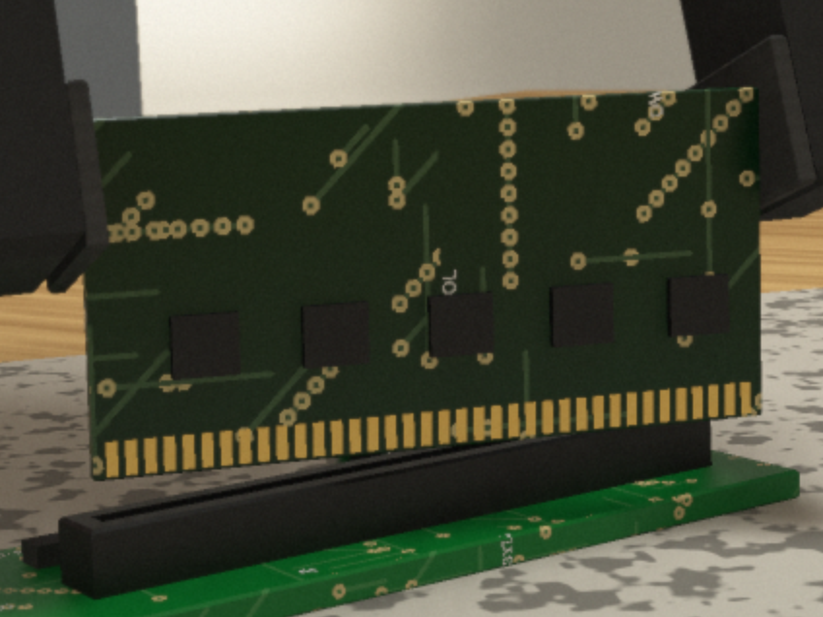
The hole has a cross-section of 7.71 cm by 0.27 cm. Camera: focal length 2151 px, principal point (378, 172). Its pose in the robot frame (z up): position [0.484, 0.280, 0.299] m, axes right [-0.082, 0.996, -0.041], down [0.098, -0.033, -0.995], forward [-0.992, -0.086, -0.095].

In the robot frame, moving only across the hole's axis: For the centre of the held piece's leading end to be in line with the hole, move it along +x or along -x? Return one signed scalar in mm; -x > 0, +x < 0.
+5.5

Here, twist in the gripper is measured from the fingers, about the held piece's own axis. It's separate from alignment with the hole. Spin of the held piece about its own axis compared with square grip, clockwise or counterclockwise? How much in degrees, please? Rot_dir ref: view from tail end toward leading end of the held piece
3° clockwise

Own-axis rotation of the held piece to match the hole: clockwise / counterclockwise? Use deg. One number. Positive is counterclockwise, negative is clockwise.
+16

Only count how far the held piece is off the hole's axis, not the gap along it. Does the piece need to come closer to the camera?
No.

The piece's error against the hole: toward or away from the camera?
Toward

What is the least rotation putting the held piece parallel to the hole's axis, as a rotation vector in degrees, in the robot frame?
[1, 0, 0]

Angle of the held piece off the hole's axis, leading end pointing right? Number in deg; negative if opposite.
-1

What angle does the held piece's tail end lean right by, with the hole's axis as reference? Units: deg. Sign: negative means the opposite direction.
+1

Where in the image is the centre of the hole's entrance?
(410, 458)

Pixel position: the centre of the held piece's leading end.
(442, 445)

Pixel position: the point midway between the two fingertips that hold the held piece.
(439, 237)

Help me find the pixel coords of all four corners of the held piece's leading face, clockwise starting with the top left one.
(106, 477), (742, 414), (748, 416), (109, 480)

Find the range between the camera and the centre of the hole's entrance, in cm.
24.0 cm

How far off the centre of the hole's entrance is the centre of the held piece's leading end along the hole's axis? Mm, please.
2.6 mm

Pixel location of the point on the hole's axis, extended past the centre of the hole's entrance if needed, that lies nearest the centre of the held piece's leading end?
(409, 435)

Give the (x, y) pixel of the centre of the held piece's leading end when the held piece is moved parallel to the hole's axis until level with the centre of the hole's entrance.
(442, 469)
